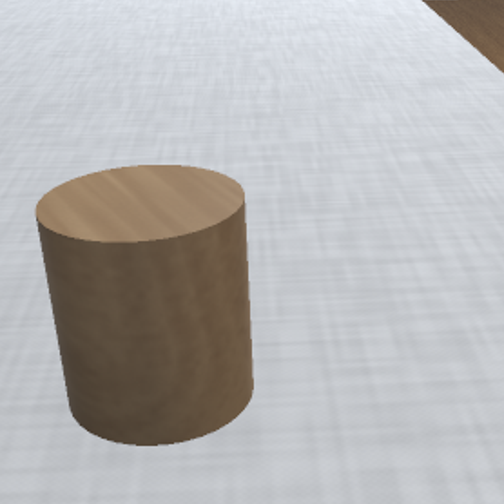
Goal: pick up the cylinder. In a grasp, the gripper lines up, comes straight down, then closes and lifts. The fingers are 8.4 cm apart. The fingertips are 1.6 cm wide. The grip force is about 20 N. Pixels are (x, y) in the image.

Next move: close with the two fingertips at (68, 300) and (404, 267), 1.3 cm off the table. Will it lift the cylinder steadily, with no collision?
No.
